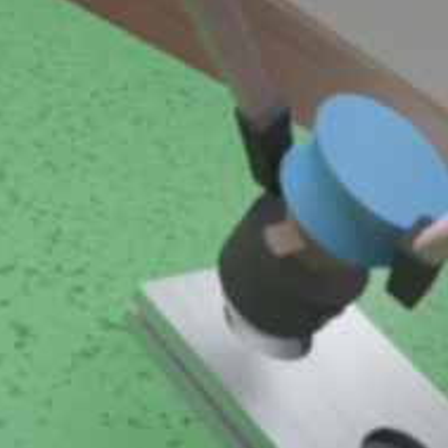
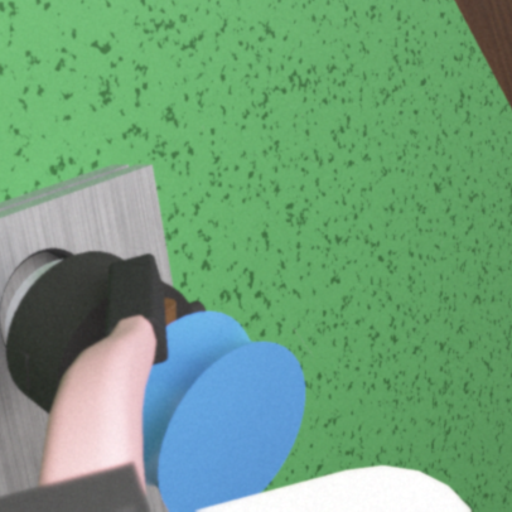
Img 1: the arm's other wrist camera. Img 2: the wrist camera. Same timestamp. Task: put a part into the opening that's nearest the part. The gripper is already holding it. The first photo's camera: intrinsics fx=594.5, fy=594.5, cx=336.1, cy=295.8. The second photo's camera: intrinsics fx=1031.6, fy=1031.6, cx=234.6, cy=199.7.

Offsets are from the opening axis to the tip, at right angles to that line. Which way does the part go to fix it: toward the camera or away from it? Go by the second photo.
Away from the camera, 7 mm.
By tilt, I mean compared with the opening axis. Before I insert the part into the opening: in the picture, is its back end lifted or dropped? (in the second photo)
Dropped
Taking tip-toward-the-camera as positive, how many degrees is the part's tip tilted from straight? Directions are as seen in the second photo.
-3 degrees
